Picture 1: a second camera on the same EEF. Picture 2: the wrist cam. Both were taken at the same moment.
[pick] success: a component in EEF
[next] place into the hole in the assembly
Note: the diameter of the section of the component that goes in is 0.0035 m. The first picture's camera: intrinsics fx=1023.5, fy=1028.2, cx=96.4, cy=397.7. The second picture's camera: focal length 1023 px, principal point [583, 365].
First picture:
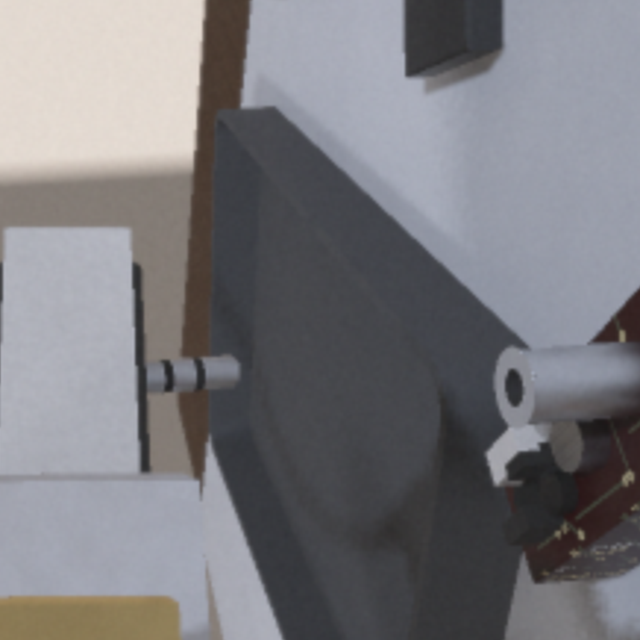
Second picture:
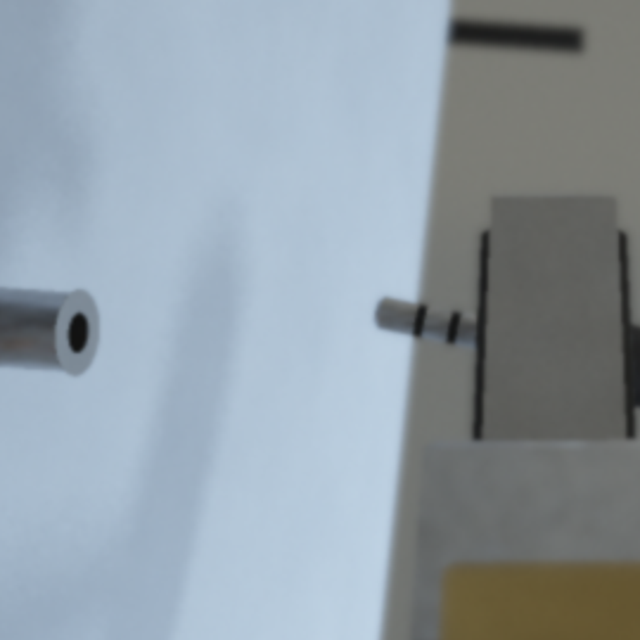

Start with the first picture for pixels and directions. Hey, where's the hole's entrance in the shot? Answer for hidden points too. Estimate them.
[514, 387]
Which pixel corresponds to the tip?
[236, 371]
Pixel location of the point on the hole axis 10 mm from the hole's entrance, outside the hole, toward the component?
[425, 395]
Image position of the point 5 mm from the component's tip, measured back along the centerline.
[193, 374]
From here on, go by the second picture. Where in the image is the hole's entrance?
[78, 332]
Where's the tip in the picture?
[376, 311]
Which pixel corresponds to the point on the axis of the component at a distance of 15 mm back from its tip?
[518, 341]
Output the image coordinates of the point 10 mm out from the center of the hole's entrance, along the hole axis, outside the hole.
[175, 339]
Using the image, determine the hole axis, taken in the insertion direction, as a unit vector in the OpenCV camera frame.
[-1.00, -0.07, 0.01]
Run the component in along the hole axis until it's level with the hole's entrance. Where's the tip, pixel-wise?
[91, 290]
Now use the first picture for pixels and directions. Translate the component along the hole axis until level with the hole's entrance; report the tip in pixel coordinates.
[500, 351]
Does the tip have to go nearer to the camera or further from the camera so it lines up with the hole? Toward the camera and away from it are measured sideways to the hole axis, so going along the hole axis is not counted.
nearer
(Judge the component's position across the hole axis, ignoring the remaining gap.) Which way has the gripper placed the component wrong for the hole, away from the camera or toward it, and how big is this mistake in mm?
Away from the camera, 2.6 mm.
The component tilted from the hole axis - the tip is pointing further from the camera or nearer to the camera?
further
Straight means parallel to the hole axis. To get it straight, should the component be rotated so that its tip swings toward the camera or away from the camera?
Toward the camera
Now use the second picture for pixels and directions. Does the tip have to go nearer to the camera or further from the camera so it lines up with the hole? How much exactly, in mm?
2.2 mm nearer
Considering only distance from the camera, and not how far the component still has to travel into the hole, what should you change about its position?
Move it closer to the camera
